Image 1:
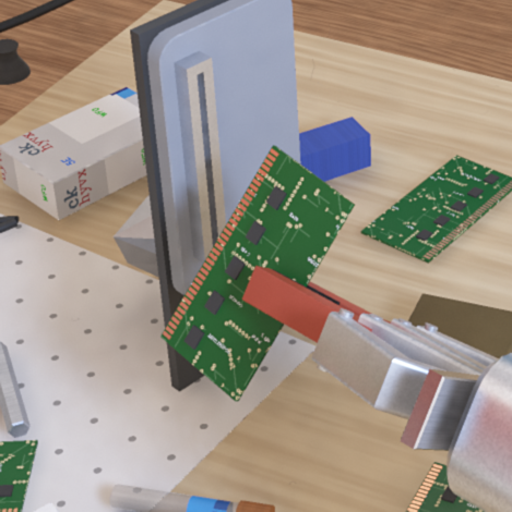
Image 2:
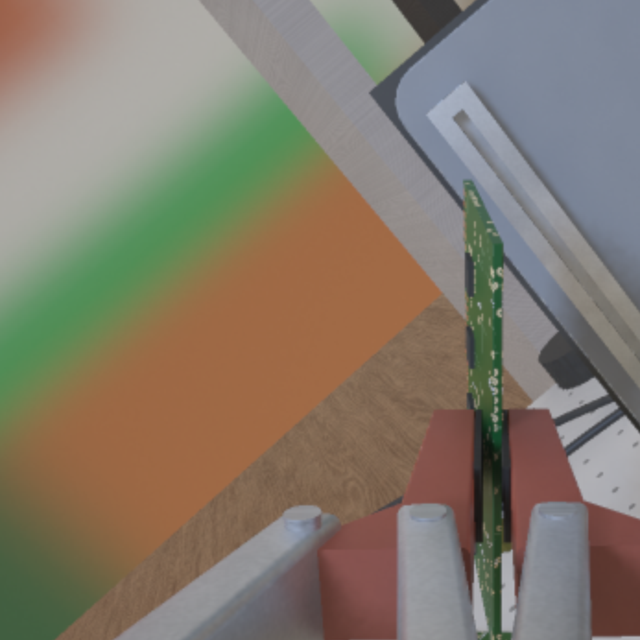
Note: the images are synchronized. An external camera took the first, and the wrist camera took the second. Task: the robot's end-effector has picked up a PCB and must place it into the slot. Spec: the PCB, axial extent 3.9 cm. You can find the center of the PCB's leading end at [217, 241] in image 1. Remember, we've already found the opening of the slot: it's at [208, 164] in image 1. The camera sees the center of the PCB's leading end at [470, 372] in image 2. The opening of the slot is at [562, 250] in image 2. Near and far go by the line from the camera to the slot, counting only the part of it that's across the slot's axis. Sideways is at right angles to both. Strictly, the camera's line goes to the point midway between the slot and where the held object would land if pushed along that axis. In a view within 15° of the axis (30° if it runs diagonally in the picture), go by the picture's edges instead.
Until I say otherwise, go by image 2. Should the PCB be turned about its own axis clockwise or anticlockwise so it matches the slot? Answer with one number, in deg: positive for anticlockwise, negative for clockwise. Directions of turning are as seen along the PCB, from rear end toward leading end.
+37.6

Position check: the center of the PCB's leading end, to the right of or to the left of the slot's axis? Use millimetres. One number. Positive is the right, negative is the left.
-23.1

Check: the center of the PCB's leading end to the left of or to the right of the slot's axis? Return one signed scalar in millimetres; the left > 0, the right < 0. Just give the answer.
+23.1

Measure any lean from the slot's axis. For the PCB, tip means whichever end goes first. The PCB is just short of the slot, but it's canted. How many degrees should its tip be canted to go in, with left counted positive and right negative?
-5.1°

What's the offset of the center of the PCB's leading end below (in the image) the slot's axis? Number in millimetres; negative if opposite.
+17.3

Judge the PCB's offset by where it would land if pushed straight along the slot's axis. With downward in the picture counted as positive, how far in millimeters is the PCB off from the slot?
+17.3 mm

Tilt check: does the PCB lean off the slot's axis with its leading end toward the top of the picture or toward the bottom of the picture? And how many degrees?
7.0° up

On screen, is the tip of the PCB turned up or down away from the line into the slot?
up
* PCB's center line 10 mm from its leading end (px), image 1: [236, 256]
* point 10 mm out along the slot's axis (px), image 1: [226, 175]
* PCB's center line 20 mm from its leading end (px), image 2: [482, 418]
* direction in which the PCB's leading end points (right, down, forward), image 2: [-0.14, -0.46, 0.88]
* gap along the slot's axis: 38.9 mm
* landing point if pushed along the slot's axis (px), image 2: [466, 322]
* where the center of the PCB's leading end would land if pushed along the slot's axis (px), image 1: [145, 196]

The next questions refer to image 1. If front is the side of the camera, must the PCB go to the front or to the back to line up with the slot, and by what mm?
To the back, 19.2 mm.
